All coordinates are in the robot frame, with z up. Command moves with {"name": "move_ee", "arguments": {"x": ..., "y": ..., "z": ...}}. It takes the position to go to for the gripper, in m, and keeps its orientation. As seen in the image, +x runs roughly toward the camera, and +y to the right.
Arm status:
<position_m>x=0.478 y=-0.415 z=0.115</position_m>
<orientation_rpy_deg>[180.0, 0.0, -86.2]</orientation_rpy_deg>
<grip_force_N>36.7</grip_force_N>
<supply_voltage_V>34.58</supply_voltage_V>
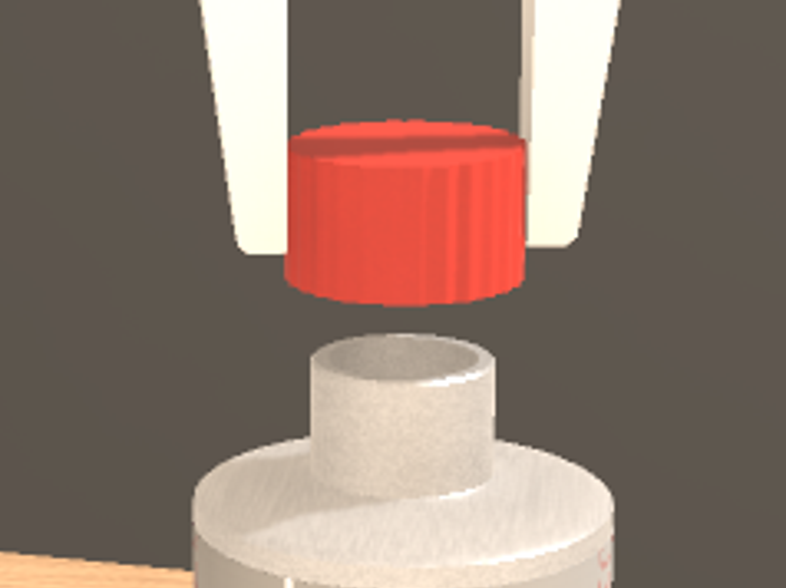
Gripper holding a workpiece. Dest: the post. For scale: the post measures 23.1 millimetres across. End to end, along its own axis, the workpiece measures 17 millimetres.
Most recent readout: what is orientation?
[180.0, 0.0, -86.2]
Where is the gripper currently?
x=0.478 y=-0.415 z=0.115
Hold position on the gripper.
{"name": "move_ee", "arguments": {"x": 0.478, "y": -0.415, "z": 0.115}}
